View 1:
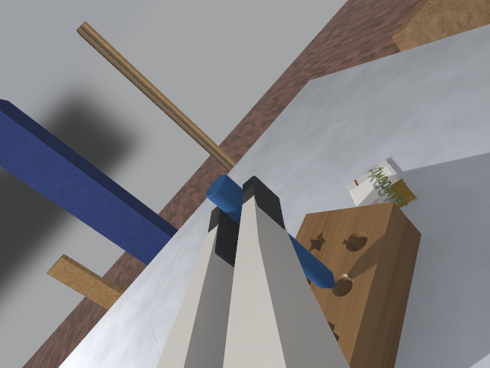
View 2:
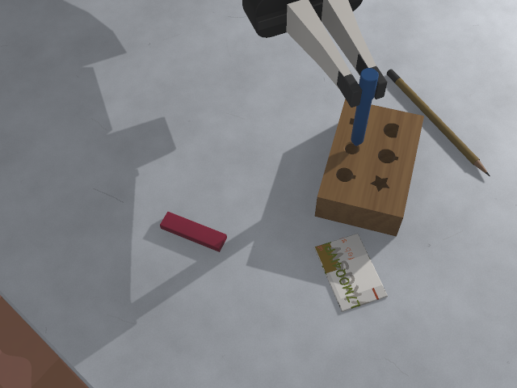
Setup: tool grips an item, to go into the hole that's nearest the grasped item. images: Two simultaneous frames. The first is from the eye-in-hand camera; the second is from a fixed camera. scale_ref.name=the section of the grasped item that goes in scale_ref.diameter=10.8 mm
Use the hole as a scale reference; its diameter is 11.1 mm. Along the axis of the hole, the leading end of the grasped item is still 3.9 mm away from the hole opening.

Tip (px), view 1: (332, 285)
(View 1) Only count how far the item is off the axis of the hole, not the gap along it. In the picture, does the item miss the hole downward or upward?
It misses downward in the picture.
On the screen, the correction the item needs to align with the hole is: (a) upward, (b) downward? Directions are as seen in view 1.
(a) upward
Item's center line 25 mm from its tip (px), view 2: (359, 125)
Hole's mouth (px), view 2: (351, 148)
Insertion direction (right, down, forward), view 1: [0.69, 0.64, 0.34]
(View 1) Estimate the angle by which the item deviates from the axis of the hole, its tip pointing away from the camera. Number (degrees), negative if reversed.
0.6
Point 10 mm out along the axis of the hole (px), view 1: (331, 275)
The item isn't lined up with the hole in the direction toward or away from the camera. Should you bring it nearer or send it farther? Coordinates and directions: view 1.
Nearer
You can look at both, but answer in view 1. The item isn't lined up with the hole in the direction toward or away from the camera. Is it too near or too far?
Too far
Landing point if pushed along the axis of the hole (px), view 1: (336, 288)
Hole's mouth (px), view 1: (342, 285)
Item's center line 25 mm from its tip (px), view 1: (302, 259)
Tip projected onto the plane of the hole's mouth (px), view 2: (355, 146)
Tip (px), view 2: (356, 143)
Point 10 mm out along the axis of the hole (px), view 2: (353, 141)
